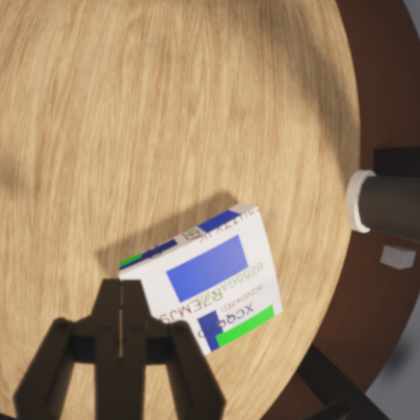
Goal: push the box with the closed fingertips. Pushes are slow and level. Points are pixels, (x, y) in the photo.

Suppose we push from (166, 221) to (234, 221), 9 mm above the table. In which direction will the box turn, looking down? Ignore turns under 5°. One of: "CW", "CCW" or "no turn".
CW
